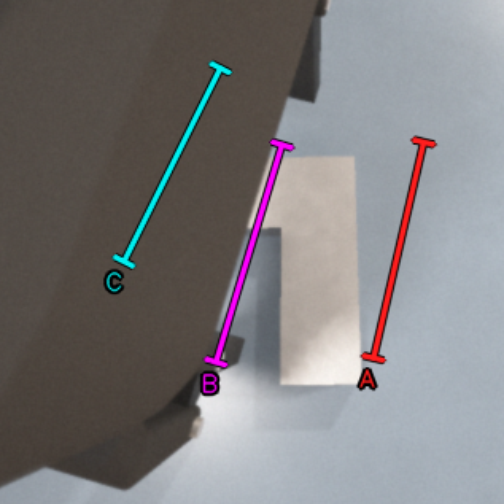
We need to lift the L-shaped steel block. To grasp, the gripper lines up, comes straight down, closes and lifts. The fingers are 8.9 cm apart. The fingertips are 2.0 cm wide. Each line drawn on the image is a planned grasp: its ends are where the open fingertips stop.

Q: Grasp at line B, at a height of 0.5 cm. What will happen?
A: It's held firmly, and lifts cleanly.
